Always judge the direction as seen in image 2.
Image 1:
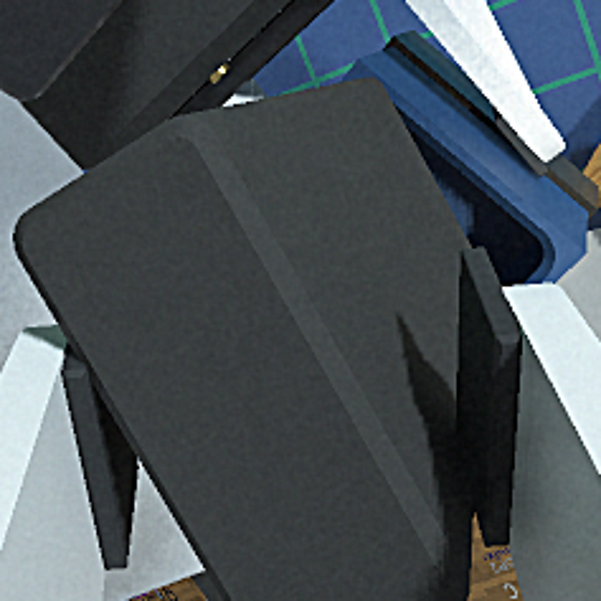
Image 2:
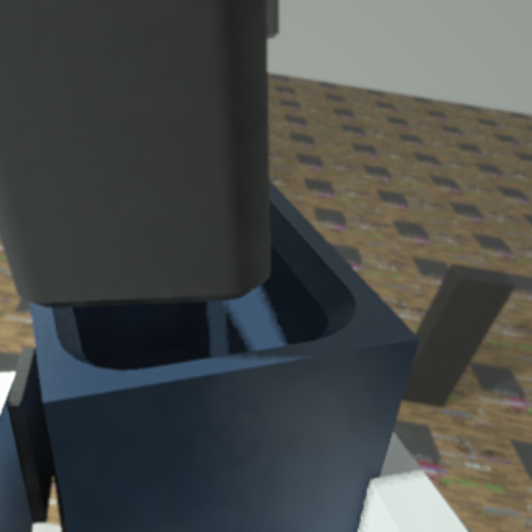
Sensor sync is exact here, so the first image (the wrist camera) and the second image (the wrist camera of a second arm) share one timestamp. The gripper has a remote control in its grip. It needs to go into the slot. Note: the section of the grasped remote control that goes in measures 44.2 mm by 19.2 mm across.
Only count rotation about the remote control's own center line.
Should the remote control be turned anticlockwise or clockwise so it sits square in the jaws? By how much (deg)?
25 degrees clockwise
